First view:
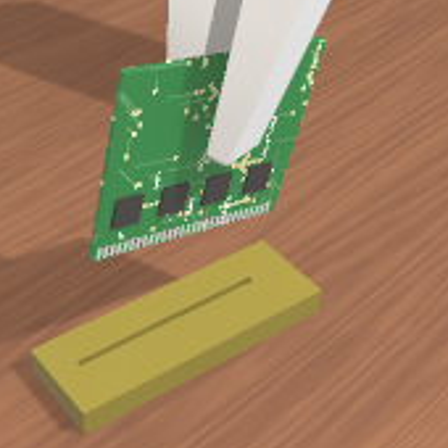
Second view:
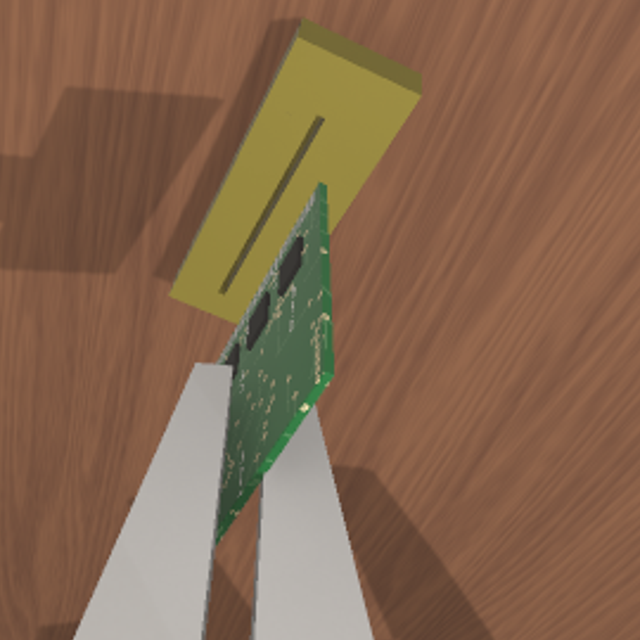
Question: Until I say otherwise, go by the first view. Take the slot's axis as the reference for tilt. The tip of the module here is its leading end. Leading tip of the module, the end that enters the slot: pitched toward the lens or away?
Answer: Toward the lens

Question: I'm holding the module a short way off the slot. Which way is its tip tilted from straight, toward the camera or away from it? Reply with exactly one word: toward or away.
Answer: toward

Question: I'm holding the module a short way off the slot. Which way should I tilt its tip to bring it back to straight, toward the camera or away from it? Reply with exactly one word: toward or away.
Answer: away

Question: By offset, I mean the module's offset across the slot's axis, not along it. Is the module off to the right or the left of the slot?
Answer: It's off to the right.

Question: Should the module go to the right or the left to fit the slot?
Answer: It should go to the left.

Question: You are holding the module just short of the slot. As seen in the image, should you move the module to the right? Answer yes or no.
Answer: No

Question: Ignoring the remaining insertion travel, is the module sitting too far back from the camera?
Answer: Yes.

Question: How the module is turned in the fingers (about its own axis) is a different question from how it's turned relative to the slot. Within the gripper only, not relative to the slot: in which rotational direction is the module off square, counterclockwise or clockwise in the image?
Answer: Clockwise

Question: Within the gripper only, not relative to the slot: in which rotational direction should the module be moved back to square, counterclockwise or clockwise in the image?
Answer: Counterclockwise

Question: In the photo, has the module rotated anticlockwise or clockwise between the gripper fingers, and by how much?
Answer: It has rotated 20° clockwise between the fingers.

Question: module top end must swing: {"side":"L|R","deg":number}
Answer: {"side":"L","deg":10}

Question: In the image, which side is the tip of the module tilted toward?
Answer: Left
